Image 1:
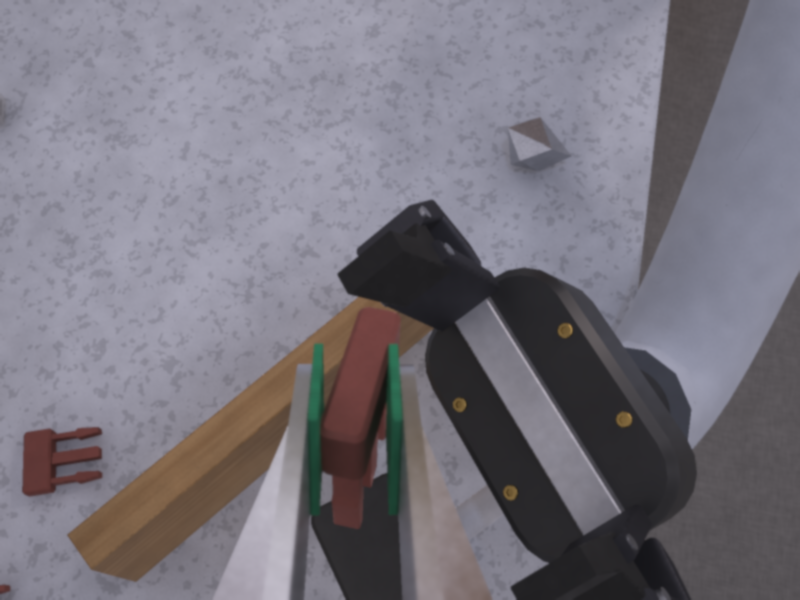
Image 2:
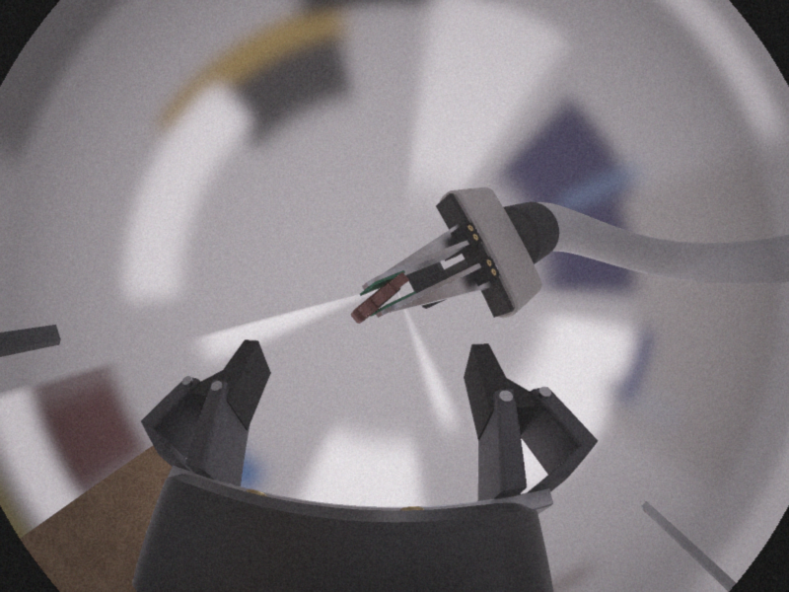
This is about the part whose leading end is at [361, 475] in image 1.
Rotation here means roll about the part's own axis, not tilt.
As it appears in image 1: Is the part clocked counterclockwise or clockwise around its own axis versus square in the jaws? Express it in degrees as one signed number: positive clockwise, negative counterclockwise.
14

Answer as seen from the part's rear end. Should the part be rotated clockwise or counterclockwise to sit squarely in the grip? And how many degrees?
counterclockwise, 14°

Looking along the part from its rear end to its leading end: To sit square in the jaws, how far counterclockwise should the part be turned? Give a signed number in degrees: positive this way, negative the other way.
14

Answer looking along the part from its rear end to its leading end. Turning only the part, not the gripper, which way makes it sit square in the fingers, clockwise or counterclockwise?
counterclockwise
